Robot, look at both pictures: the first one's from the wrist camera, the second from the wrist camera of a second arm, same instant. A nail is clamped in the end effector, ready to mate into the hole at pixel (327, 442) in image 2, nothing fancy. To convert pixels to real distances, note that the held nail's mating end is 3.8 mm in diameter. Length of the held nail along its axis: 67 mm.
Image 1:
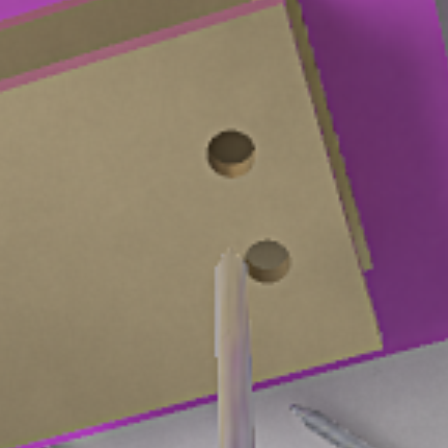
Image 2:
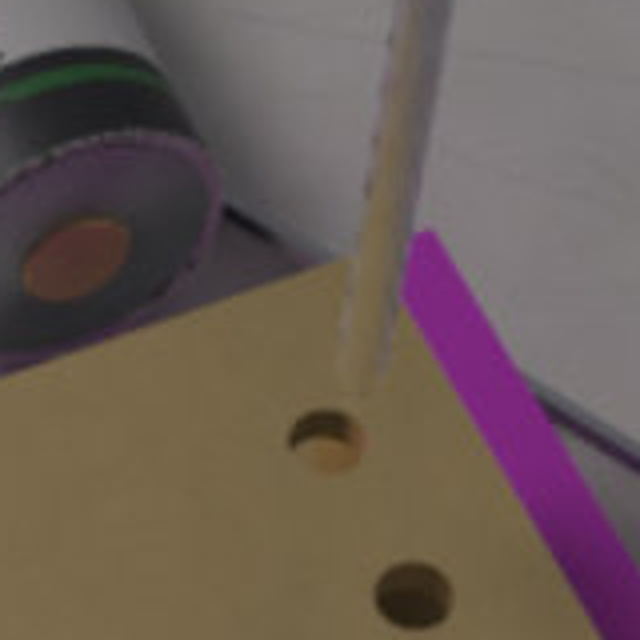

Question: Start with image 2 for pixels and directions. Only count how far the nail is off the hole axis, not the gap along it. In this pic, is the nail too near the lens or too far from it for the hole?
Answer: Too near

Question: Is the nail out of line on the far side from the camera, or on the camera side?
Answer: On the camera side, 6.0 mm.

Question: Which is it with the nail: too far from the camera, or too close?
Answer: Too close to the camera, 6.0 mm.

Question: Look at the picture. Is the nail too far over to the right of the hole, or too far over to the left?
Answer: right

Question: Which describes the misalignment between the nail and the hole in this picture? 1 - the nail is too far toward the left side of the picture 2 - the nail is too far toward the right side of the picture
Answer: 2
